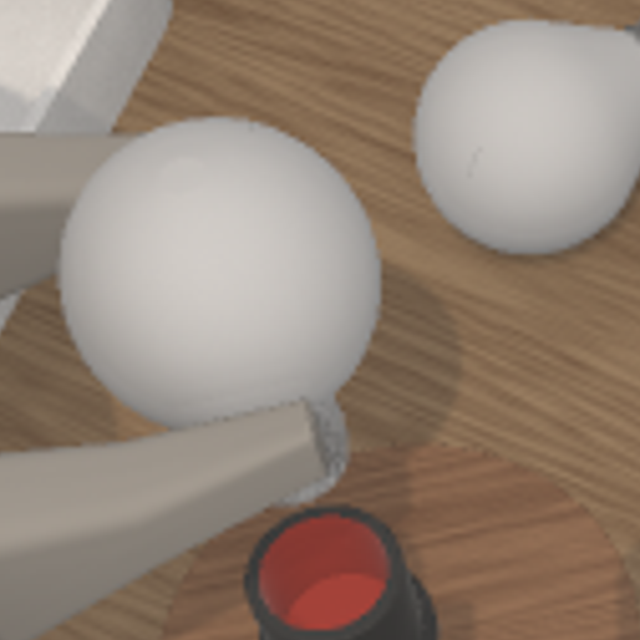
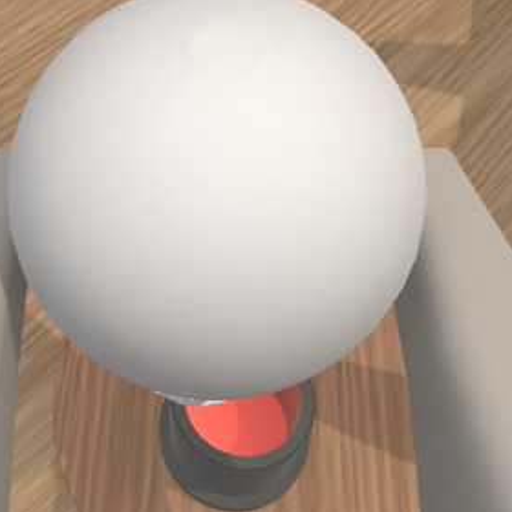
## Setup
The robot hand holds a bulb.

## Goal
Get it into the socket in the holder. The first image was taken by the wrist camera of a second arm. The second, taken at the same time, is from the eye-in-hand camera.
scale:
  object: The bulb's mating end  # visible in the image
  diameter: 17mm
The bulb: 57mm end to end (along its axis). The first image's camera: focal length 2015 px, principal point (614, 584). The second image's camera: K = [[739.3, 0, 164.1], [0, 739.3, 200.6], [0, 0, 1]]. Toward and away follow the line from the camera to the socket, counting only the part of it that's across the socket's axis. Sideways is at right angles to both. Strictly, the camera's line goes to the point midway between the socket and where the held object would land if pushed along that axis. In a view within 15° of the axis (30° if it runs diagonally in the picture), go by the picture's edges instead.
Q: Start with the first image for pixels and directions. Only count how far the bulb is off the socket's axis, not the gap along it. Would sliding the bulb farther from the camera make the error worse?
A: Yes

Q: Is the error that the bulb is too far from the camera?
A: Yes
